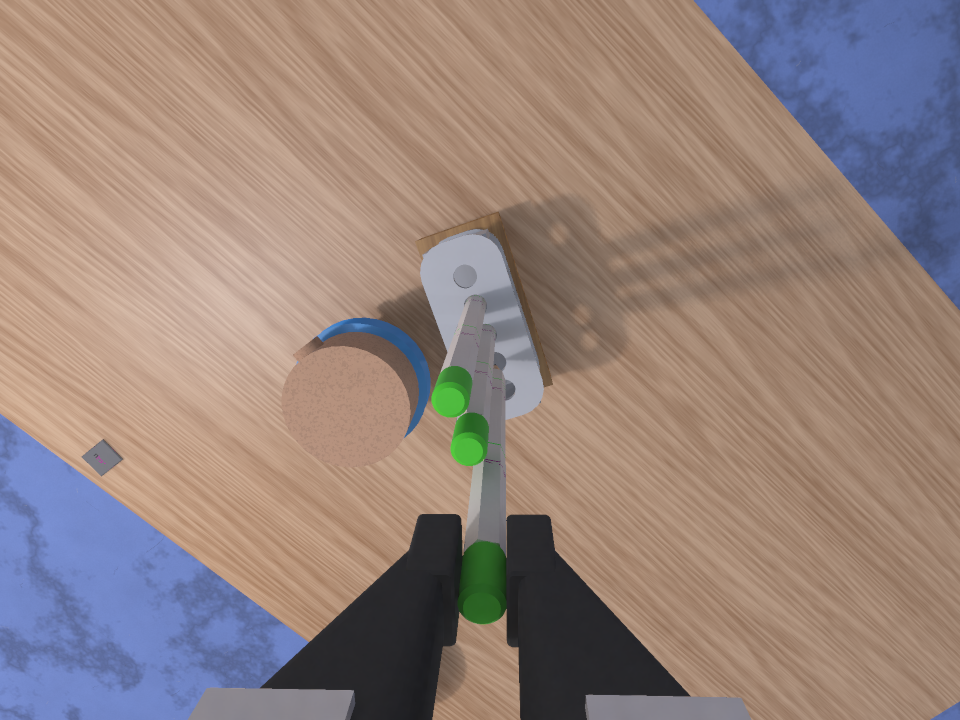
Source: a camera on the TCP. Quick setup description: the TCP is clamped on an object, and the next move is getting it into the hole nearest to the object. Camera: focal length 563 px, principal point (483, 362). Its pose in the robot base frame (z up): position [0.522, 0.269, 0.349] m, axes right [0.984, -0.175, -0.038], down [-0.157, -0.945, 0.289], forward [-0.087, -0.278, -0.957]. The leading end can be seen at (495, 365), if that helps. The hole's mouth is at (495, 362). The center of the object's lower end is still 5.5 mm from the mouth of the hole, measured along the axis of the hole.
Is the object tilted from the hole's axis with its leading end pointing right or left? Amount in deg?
0 degrees
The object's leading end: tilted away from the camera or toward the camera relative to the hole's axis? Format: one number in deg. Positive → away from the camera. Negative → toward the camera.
0
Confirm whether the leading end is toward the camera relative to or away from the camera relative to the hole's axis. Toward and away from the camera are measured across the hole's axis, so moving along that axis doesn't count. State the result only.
Toward
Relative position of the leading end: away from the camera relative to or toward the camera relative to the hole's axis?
Toward
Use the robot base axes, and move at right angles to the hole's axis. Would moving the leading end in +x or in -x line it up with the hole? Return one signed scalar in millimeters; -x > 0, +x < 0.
0
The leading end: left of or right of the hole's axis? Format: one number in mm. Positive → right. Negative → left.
0
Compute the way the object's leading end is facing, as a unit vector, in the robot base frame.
[0.00, 0.00, -1.00]
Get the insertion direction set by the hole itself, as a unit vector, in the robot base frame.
[0.00, 0.00, -1.00]
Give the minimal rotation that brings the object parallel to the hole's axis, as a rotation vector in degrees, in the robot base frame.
[0, 0, 0]
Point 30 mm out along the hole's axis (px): (493, 386)
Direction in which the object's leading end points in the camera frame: [0.04, -0.29, 0.96]
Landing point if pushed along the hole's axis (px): (495, 361)
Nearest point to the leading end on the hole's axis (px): (494, 366)
